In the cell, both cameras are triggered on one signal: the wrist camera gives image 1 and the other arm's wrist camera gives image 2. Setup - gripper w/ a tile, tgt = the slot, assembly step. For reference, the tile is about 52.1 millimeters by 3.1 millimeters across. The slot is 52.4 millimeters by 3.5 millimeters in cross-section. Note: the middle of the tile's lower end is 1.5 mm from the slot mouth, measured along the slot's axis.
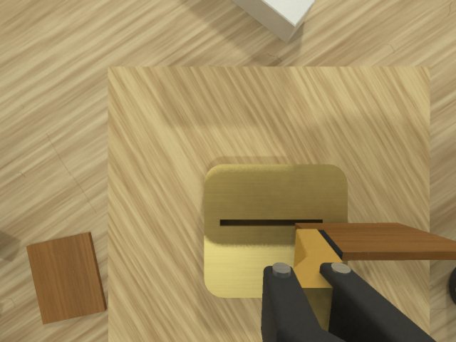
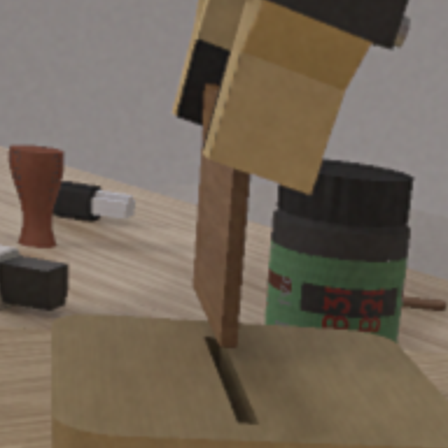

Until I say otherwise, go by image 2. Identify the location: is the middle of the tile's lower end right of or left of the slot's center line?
left
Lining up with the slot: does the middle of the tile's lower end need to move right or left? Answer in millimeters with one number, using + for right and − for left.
3.6
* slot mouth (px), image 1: (271, 222)
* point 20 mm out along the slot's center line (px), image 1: (280, 232)
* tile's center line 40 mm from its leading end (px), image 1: (406, 254)
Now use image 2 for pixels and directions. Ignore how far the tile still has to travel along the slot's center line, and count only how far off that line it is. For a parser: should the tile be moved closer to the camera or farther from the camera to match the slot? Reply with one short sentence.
It should be moved closer to the camera.
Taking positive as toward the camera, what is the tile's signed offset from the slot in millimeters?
-37.4 mm
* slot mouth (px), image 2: (228, 376)
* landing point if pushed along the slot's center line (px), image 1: (344, 225)
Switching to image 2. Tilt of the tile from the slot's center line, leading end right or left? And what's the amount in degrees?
left, 1 degree
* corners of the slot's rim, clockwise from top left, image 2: (203, 336), (221, 337), (259, 424), (237, 423)
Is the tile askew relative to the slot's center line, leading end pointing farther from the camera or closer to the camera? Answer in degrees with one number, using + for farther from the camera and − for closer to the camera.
-1
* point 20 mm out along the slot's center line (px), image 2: (235, 261)
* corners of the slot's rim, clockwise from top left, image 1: (219, 219), (322, 219), (322, 226), (219, 226)
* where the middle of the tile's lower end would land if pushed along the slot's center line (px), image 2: (212, 322)
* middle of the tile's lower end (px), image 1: (346, 225)
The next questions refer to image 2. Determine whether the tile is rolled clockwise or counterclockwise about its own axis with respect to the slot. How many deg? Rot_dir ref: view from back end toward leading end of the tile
0 degrees
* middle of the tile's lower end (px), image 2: (212, 315)
